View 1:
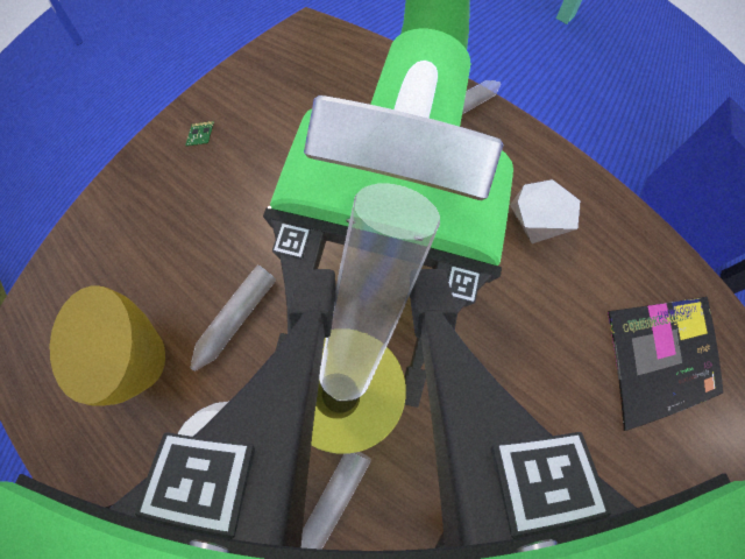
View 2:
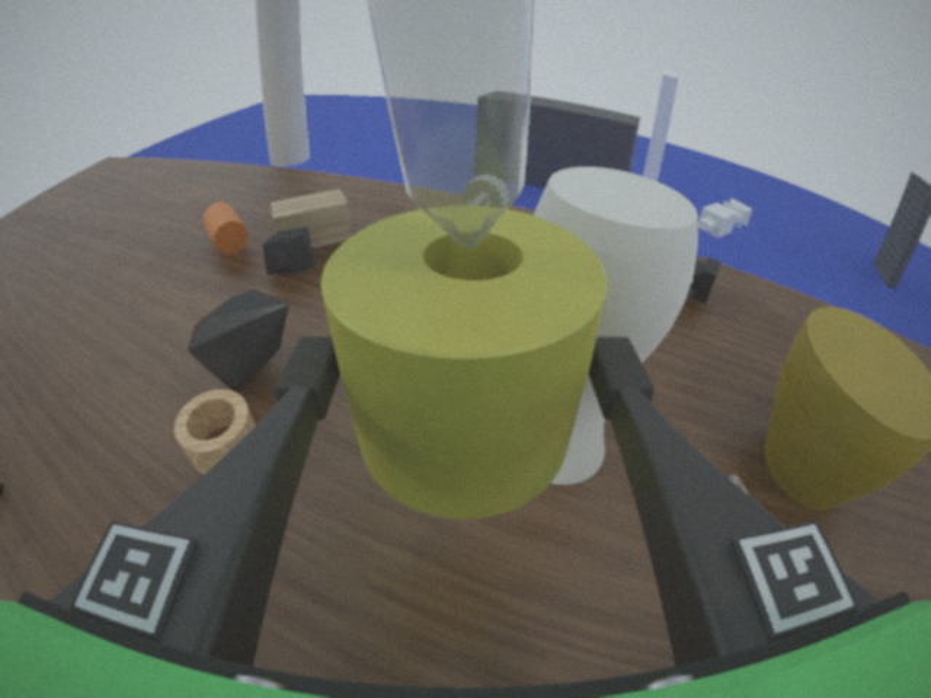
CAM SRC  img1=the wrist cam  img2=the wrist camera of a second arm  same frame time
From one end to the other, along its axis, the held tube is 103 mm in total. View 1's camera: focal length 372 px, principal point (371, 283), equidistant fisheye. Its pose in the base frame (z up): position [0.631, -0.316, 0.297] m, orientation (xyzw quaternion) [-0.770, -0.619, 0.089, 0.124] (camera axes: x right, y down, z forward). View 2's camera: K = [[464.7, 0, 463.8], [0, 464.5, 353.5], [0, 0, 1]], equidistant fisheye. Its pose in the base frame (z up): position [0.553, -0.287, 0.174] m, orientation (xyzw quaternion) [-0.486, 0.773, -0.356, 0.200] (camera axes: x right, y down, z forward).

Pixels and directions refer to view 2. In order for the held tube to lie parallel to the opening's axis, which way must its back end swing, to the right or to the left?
right

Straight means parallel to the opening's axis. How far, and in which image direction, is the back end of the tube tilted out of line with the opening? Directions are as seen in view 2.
2° to the left

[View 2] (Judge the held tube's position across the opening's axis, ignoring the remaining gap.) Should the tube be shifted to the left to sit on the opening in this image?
No

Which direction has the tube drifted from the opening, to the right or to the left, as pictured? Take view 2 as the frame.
It has drifted to the left.

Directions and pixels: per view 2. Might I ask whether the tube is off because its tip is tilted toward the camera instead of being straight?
No

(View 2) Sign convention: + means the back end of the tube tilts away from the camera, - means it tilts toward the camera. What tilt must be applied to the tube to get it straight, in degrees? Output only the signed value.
+26

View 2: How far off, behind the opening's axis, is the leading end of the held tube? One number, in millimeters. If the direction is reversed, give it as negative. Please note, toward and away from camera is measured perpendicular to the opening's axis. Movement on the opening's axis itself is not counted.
-0.8

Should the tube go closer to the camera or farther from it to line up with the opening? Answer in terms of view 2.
Farther
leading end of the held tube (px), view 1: (338, 395)
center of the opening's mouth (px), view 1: (336, 396)
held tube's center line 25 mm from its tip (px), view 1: (347, 369)
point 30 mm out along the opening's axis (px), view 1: (333, 397)
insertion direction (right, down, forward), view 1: [-0.05, 0.28, 0.96]
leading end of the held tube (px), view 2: (468, 238)
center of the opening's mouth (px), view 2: (473, 253)
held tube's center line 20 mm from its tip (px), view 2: (463, 168)
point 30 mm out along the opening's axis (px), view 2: (474, 111)
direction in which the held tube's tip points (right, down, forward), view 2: [0.05, 0.39, 0.92]
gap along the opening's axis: 4.1 mm
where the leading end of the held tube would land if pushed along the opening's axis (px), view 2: (468, 255)
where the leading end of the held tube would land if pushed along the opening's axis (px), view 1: (339, 395)

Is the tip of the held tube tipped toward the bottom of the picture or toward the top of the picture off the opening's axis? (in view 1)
down
